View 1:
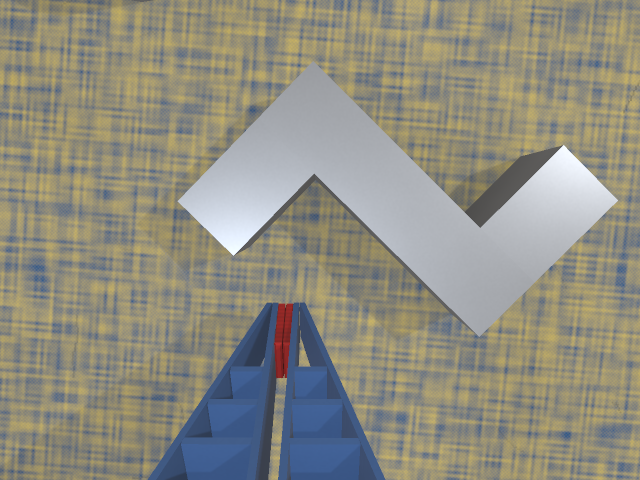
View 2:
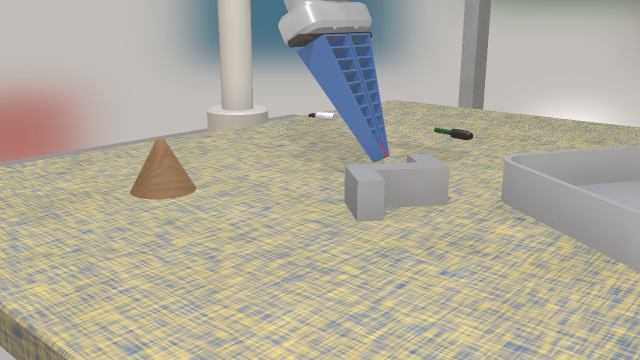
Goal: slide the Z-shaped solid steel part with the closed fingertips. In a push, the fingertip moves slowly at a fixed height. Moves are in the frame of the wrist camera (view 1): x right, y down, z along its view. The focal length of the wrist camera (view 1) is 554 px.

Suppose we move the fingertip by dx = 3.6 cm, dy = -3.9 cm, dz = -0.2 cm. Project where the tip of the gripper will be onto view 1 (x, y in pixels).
(415, 178)

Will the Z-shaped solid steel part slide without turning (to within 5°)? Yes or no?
Yes

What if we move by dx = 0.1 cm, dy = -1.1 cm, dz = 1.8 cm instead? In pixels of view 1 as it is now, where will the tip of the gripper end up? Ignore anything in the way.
(292, 276)

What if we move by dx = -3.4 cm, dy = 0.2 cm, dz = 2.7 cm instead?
(189, 312)

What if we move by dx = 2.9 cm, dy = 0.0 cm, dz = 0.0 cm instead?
(389, 319)
